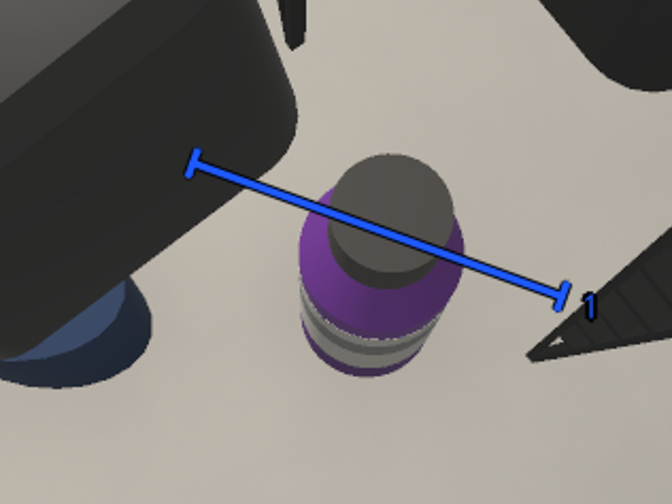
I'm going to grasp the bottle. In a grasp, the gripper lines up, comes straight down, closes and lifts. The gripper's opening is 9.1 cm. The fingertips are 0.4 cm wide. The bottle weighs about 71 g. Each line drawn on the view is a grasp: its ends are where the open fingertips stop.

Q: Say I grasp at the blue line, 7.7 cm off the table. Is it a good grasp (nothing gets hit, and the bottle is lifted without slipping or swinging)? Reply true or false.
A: true
